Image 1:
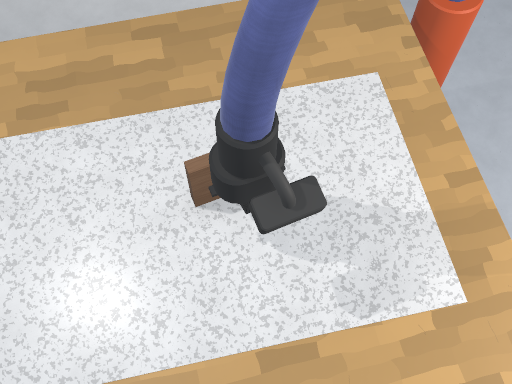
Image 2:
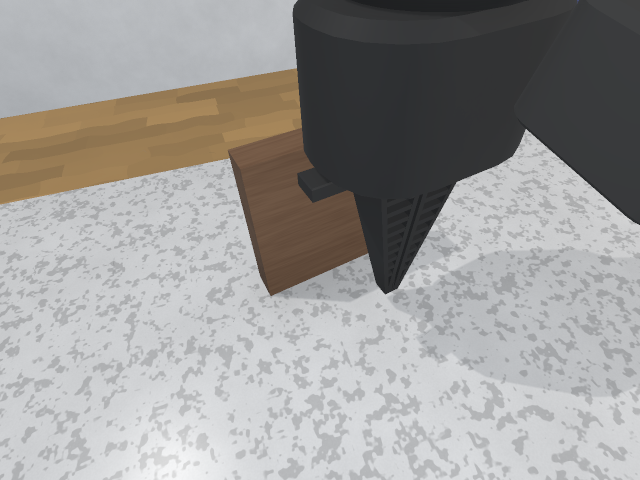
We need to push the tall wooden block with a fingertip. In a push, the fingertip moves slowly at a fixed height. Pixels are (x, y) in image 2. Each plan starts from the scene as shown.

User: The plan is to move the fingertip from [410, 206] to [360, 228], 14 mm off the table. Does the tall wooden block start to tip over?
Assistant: No.

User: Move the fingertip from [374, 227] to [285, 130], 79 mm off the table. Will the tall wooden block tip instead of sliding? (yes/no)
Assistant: yes

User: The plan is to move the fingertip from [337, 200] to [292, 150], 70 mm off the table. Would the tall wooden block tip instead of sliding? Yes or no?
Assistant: Yes

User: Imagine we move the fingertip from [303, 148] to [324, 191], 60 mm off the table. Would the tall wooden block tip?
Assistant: Yes

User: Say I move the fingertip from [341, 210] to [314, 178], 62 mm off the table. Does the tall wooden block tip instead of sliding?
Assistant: Yes
